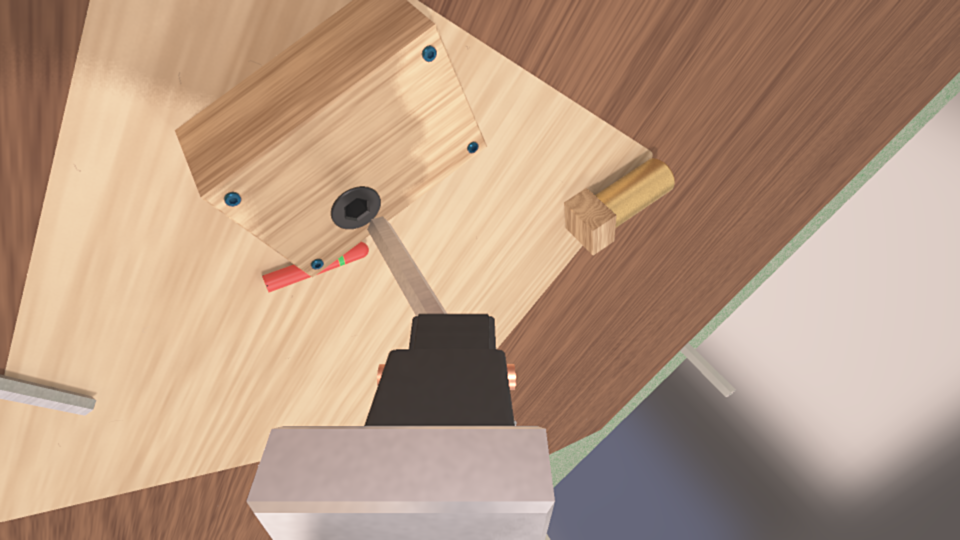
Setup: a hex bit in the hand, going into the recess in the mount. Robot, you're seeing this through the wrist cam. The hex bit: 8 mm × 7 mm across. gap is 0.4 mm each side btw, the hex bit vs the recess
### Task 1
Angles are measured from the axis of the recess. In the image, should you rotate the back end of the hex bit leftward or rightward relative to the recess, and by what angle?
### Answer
Rightward, 2.1°

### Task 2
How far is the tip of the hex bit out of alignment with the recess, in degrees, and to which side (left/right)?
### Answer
2.1 degrees, right

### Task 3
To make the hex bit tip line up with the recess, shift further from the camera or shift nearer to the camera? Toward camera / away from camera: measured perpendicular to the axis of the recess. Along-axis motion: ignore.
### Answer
Nearer

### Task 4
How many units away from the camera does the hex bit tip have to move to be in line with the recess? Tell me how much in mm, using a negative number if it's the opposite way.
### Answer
-4

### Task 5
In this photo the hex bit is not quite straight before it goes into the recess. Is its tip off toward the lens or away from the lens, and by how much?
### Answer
Away from the lens, 10.3°

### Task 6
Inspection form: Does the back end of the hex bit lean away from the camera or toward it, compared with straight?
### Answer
The back end leans 10.3° toward the camera.
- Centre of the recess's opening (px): [357, 209]
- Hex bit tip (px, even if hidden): [378, 225]
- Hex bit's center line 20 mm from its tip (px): [398, 259]
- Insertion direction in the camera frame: [-0.53, -0.67, 0.53]
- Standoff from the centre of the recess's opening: 7 mm
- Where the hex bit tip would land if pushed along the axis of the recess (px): [369, 211]
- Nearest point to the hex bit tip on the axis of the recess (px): [366, 223]
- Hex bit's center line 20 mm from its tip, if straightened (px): [405, 265]
